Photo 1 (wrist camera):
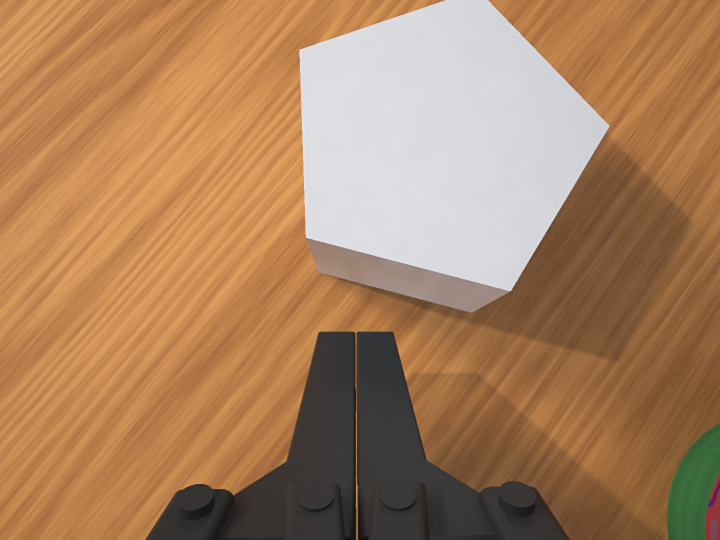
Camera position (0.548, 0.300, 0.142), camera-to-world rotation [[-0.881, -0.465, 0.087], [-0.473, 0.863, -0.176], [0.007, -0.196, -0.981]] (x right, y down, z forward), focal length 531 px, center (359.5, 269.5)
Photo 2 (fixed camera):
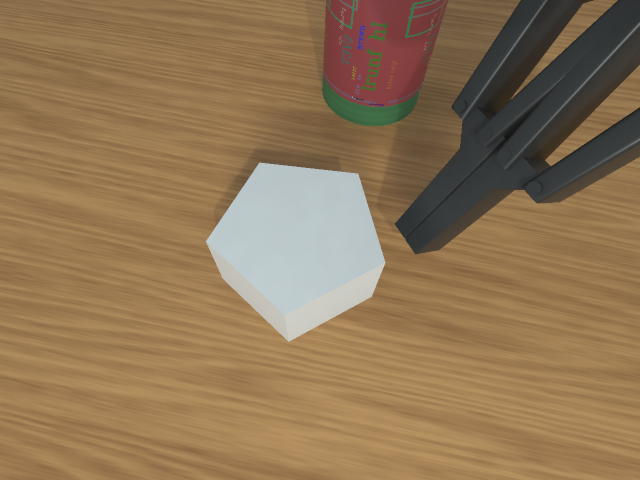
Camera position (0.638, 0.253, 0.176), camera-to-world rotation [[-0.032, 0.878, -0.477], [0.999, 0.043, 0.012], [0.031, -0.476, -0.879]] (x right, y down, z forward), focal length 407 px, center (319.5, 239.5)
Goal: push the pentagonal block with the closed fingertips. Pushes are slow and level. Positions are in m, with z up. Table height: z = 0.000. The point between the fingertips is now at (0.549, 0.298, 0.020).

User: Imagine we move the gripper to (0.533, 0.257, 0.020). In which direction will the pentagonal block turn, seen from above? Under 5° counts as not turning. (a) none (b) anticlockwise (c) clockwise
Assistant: b

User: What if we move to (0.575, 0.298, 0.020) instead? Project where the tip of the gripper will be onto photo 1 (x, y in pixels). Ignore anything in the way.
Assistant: (256, 313)

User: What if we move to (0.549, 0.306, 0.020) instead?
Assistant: (341, 396)

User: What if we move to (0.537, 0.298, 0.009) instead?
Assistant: (400, 392)

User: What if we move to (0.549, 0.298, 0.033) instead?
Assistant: (357, 364)

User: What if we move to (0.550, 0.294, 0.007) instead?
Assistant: (362, 351)
